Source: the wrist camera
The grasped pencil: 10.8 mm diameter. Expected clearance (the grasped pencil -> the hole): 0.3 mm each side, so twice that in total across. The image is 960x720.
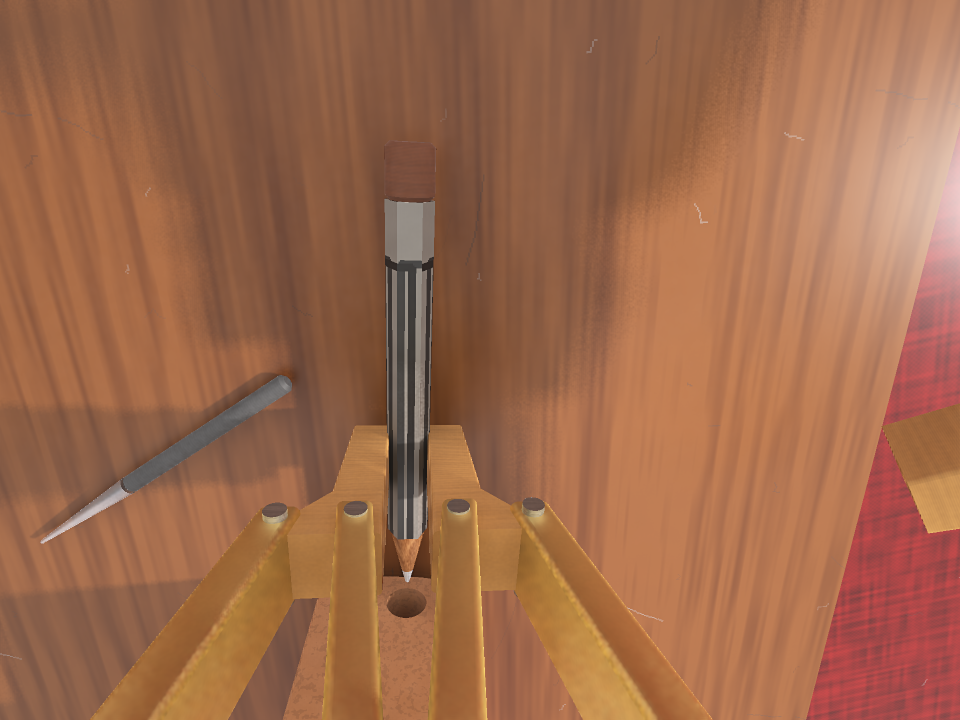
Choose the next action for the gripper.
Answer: It's lined up and straight, so push it straight in.
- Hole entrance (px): (406, 602)
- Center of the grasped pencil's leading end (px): (407, 580)
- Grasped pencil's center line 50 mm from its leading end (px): (408, 427)
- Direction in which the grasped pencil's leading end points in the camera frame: [-0.05, 0.93, 0.37]
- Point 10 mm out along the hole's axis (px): (407, 574)
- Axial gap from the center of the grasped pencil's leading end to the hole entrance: 7.8 mm
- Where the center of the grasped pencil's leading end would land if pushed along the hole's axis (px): (406, 602)
